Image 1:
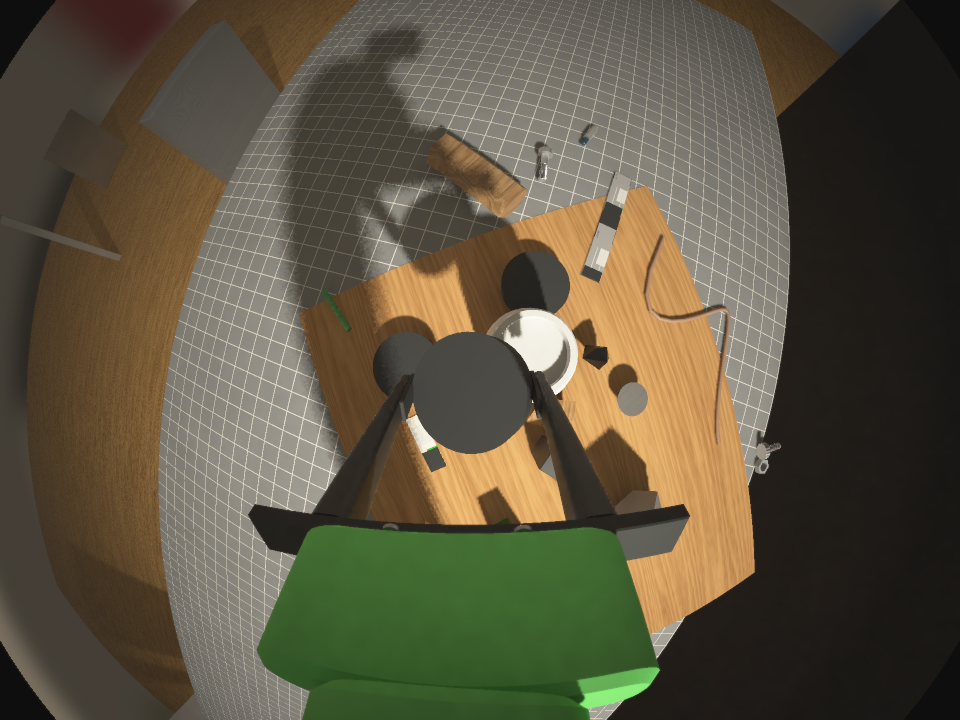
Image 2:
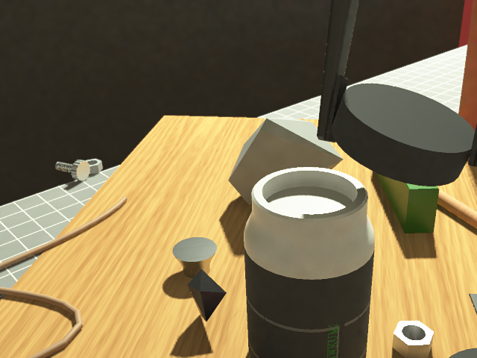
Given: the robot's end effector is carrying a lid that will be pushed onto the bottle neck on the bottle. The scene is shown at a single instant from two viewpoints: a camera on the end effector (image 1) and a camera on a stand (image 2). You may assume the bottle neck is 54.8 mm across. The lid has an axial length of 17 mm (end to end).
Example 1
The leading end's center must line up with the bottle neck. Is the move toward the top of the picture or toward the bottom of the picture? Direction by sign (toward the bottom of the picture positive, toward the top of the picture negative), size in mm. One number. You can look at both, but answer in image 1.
-21.1
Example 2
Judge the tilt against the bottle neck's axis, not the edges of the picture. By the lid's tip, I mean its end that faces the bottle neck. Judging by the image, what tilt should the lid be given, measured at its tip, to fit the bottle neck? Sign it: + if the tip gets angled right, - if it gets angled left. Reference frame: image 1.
-17°
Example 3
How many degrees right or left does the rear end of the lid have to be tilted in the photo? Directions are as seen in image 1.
17° right.
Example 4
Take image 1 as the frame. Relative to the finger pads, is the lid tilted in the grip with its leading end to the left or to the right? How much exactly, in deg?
Right, 17°
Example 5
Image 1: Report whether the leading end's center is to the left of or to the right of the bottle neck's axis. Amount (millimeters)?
Left, 32.9 mm
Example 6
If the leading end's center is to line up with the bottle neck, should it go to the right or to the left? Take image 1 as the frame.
Right
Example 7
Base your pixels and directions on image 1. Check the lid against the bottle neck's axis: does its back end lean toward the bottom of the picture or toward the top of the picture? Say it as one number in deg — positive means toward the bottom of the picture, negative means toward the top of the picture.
1
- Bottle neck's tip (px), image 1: [534, 353]
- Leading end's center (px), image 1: [477, 391]
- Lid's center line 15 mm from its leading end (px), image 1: [467, 393]
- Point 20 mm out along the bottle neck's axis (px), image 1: [538, 351]
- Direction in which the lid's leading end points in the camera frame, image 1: [0.32, 0.00, 0.95]
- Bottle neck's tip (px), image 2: [309, 190]
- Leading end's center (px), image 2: [395, 147]
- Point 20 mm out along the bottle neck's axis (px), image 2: [309, 151]
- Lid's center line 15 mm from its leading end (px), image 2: [407, 118]
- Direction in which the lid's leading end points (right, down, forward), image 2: [-0.22, 0.81, 0.55]
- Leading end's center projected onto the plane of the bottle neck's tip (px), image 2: [391, 187]
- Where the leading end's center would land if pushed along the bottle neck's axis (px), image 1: [478, 389]
